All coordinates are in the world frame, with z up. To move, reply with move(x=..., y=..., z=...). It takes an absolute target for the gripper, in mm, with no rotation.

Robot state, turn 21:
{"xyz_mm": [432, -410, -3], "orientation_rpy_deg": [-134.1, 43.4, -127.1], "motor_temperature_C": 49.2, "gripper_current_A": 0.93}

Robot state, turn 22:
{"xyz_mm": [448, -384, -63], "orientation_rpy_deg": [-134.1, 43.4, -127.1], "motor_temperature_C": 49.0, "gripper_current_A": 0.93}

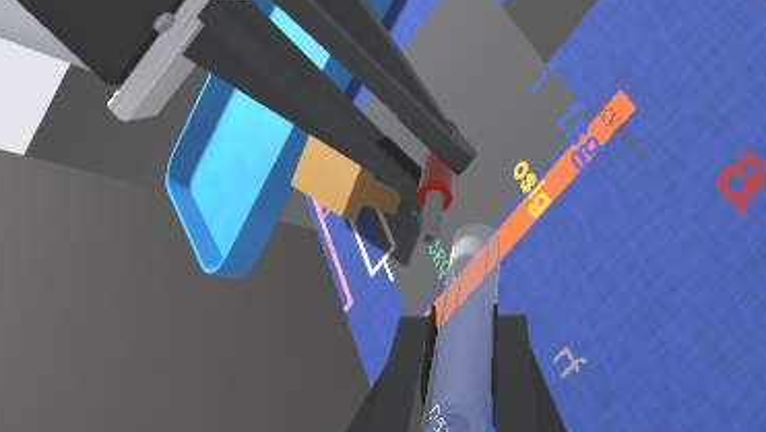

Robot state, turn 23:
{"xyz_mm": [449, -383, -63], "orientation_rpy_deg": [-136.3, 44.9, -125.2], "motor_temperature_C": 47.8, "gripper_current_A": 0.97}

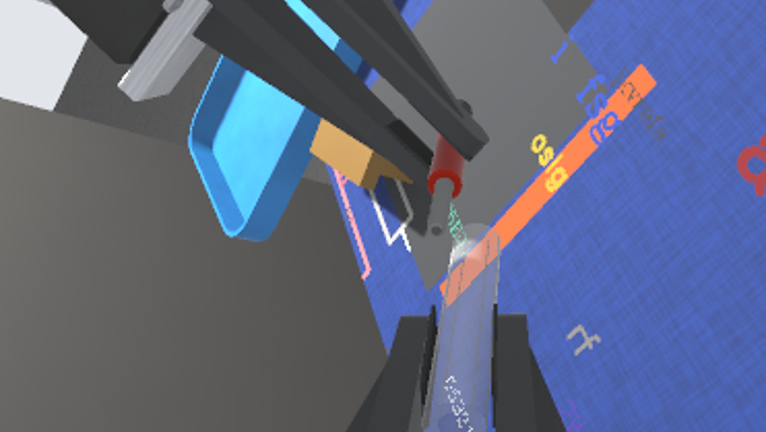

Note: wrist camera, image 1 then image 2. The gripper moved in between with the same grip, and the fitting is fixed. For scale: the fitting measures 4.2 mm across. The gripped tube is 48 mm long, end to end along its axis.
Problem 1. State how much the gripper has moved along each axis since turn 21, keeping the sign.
[17, 27, -60]

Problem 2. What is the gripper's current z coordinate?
-63 mm

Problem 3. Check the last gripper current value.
0.97 A

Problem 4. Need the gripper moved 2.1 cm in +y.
move(x=449, y=-362, z=-63)
